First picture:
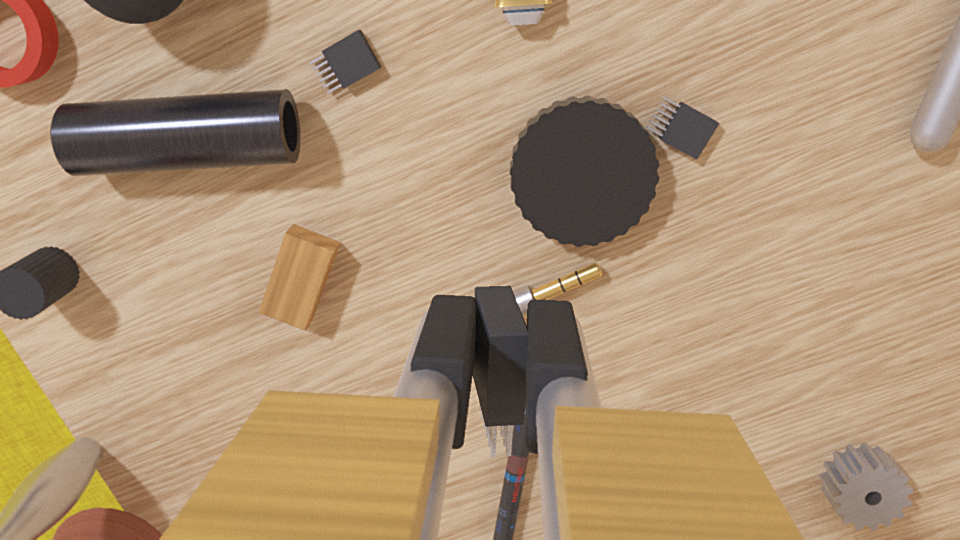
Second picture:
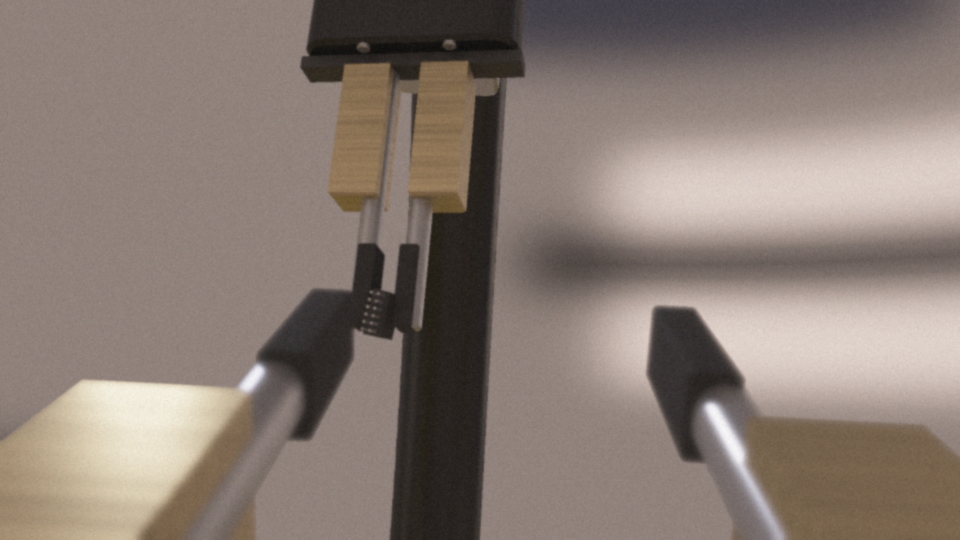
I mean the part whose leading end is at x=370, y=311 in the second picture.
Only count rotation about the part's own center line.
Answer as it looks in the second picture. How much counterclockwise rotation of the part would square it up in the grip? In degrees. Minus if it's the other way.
+10.9
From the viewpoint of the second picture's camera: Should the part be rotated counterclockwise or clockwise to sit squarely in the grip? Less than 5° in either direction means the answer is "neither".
Counterclockwise
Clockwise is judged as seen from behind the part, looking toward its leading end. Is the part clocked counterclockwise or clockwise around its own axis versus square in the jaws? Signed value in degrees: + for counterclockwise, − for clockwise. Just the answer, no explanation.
+10.9
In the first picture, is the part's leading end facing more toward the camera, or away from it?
Away
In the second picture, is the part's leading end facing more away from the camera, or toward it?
Toward
